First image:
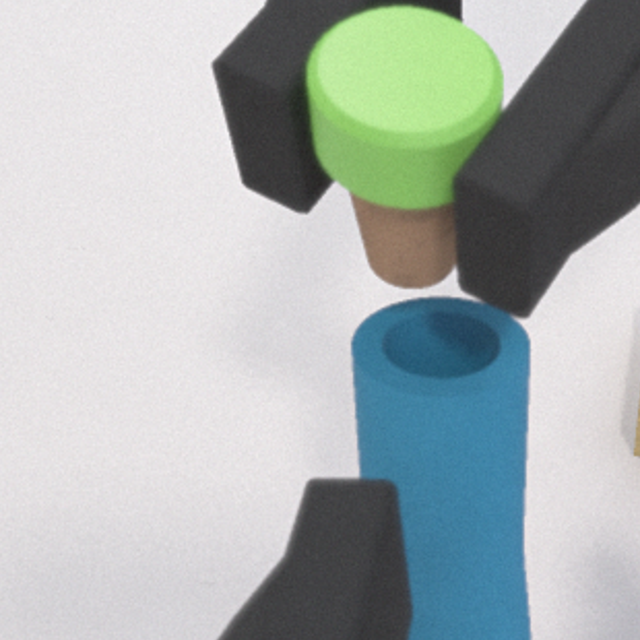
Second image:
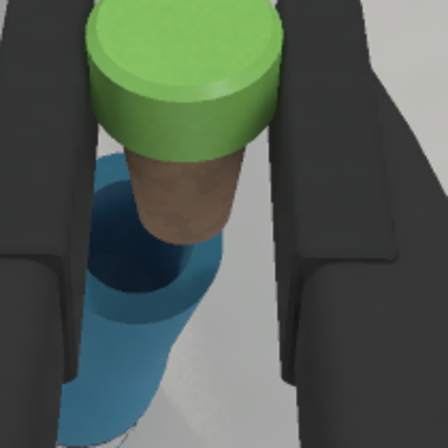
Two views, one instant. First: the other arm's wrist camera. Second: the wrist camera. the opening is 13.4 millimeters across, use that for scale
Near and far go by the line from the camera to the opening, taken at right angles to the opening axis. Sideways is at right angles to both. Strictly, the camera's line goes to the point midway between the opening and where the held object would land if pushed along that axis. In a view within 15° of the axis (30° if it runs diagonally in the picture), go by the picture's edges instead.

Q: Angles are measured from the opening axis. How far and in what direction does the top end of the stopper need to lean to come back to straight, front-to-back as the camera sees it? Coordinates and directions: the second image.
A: 13° toward the camera
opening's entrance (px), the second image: [135, 235]
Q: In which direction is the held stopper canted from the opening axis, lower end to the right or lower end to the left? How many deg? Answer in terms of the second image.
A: right, 16°
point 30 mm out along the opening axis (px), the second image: [182, 123]
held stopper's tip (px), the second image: [184, 206]
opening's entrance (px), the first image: [441, 344]
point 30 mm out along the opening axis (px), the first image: [438, 92]
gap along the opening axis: 1.04 cm
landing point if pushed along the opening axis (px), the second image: [168, 240]
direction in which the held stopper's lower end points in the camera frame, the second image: [-0.01, 0.73, 0.69]
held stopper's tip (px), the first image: [412, 253]
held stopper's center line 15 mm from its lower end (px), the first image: [409, 157]
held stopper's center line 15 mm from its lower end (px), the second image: [184, 109]
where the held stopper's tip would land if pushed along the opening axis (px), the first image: [414, 333]
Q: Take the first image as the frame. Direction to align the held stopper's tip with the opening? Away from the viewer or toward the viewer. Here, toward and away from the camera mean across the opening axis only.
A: toward
